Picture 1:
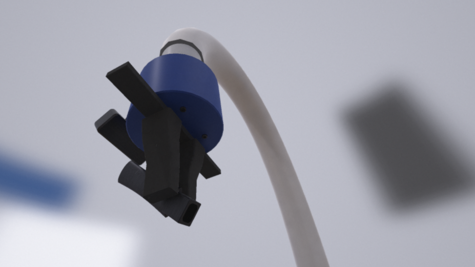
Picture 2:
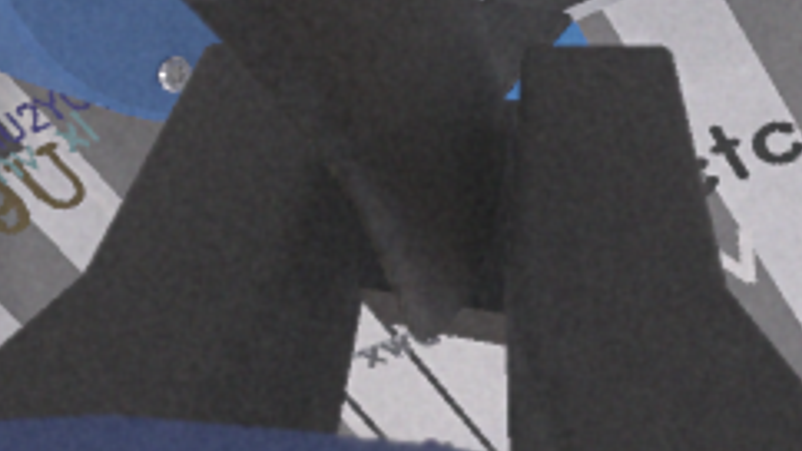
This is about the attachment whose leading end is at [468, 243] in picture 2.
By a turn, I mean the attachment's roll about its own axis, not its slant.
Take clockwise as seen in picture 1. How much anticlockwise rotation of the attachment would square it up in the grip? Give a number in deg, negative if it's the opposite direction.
-10

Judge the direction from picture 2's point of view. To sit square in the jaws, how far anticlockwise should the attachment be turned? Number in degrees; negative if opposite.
10

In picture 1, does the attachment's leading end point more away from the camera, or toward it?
toward

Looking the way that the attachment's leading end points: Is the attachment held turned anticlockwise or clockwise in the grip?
clockwise
